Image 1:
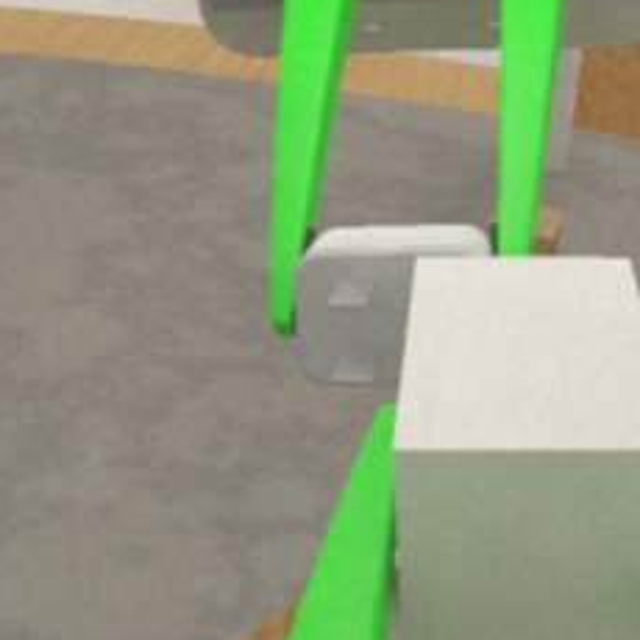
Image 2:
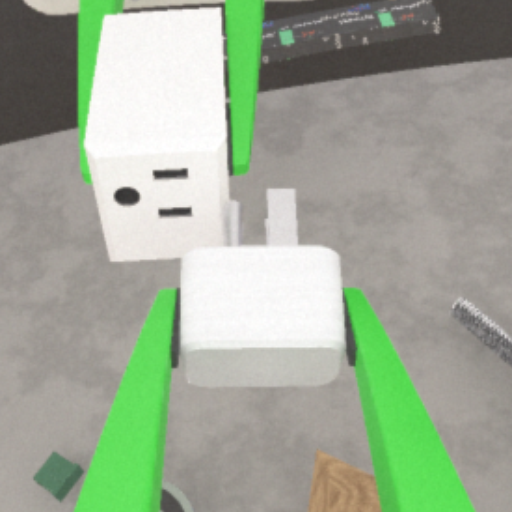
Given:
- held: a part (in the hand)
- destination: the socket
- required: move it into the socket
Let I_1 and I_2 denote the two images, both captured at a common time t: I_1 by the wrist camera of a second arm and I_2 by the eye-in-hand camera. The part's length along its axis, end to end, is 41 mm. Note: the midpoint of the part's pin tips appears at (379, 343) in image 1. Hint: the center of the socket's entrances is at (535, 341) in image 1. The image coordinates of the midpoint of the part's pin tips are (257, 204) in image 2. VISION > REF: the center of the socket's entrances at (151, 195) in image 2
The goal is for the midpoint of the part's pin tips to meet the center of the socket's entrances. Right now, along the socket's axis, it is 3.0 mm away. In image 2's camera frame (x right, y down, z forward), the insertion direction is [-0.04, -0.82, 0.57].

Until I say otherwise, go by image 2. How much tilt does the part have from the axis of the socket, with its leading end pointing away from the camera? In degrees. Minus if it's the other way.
-12

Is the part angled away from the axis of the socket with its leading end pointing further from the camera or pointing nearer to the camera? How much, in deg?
nearer, 12 degrees

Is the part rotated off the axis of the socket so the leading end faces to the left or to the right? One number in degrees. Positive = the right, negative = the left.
1

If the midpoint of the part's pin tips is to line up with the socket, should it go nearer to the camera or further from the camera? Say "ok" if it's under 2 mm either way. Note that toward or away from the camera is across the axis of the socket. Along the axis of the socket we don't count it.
ok

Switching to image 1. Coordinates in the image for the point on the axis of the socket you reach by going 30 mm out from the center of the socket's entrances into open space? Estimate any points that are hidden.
(529, 266)

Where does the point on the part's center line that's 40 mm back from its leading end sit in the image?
(402, 291)

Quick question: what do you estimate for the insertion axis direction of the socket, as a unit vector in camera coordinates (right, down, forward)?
[0.00, 0.52, -0.85]

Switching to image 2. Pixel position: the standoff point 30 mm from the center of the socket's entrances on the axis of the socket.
(147, 294)

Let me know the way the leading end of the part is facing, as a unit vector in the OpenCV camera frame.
[-0.02, -0.92, 0.39]

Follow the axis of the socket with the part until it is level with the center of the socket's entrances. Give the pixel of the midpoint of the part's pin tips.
(257, 195)

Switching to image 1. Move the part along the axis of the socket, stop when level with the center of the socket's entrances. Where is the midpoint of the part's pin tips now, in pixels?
(378, 352)

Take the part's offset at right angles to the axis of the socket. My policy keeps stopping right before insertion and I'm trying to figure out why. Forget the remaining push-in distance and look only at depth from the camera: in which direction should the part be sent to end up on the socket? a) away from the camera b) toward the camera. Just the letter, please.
b

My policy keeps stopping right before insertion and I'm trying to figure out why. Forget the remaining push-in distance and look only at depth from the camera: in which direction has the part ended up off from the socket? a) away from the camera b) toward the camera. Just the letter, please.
a
